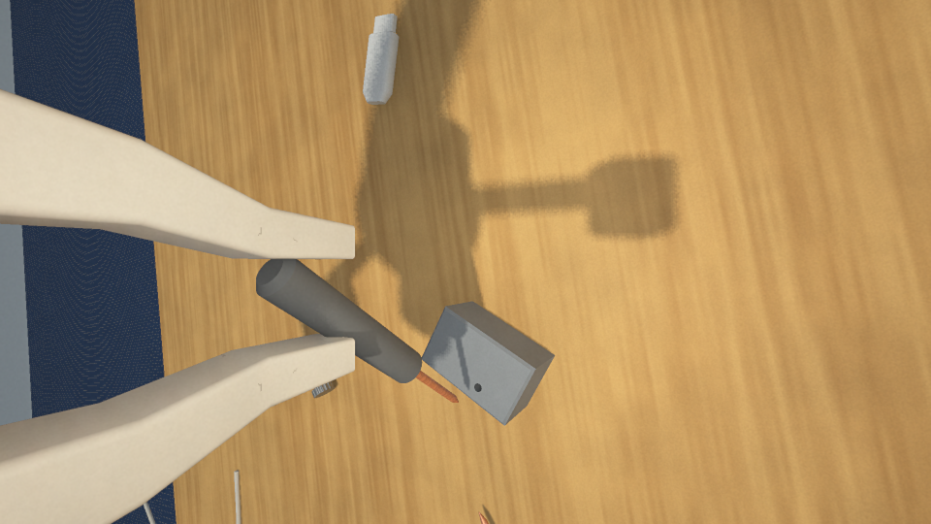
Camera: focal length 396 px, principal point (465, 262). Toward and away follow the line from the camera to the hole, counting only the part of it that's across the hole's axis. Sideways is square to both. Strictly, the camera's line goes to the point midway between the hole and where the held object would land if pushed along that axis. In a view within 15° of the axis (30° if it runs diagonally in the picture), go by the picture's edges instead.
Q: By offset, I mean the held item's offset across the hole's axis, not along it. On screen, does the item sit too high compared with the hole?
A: No
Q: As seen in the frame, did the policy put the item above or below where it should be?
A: Below
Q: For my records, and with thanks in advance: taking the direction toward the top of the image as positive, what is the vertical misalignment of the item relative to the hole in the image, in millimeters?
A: -0.9 mm
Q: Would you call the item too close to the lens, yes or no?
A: No
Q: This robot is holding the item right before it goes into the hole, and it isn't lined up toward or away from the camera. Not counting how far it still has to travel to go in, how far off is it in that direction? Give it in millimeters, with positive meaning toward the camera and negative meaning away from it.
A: -3.8 mm
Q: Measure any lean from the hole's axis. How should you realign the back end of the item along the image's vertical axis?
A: Tilt it down
